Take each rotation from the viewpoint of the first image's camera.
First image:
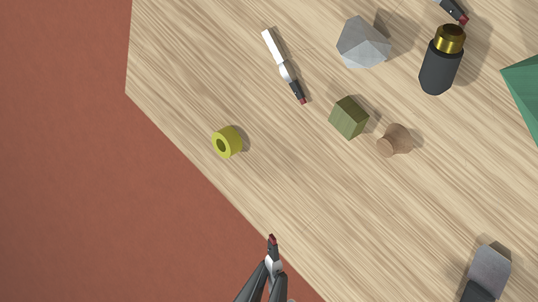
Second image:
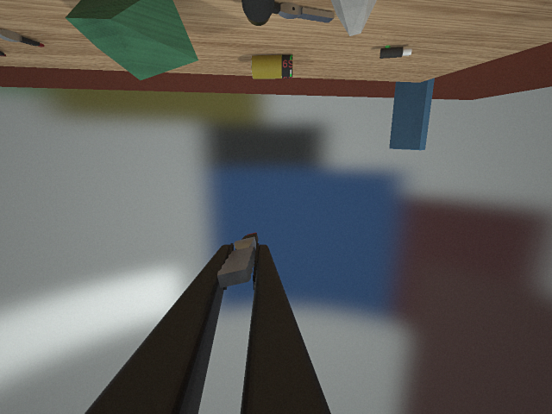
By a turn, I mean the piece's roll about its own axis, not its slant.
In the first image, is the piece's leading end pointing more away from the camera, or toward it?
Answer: Toward

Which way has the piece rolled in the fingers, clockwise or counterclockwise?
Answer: Clockwise

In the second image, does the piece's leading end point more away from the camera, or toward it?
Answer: Away
